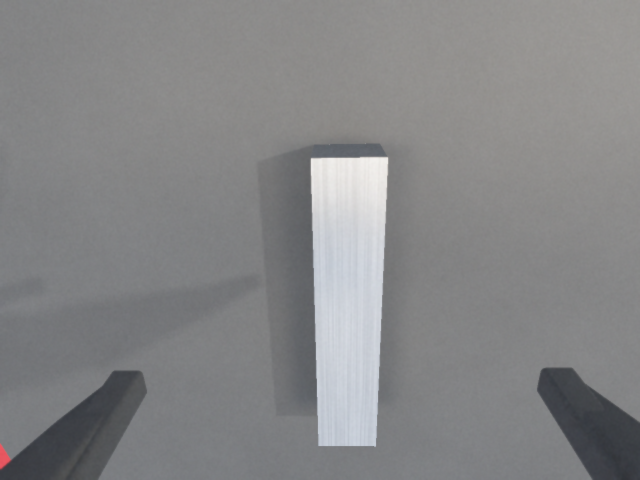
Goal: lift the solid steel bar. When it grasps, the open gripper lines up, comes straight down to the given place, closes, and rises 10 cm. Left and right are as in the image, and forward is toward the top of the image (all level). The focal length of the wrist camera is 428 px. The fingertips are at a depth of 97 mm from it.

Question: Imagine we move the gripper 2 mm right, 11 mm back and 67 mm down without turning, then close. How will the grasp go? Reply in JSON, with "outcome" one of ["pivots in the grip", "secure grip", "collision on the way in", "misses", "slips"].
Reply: {"outcome": "misses"}

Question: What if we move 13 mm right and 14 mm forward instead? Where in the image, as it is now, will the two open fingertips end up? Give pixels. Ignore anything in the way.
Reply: [194, 332] and [612, 328]
